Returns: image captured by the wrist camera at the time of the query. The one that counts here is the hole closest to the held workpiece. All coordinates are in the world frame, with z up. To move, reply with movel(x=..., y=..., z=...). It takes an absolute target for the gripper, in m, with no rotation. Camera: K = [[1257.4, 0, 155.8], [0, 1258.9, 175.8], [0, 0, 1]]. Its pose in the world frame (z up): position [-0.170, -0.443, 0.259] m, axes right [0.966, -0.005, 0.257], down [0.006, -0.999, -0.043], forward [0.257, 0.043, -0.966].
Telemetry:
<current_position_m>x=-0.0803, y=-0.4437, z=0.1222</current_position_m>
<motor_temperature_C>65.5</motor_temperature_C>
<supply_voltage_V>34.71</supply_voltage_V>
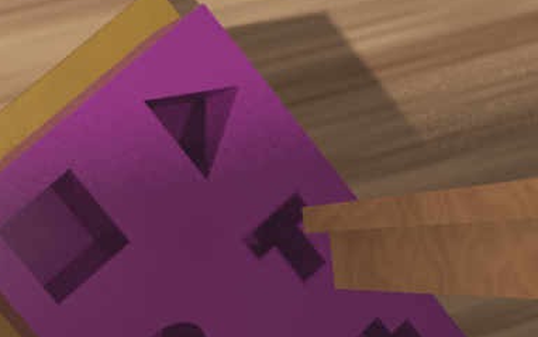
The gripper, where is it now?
x=-0.0803, y=-0.4437, z=0.1222
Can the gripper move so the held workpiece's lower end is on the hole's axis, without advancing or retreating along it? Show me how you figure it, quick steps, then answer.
Now at x=-0.0803, y=-0.4437, z=0.1222
Move by x=0.0074, y=-0.0003, z=0.0000
x: -0.0803 + 0.0074 = -0.0729
y: -0.4437 - 0.0003 = -0.4440
z: 0.1222 + 0.0000 = 0.1222
Final answer: movel(x=-0.0729, y=-0.4440, z=0.1222)
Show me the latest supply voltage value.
34.71 V
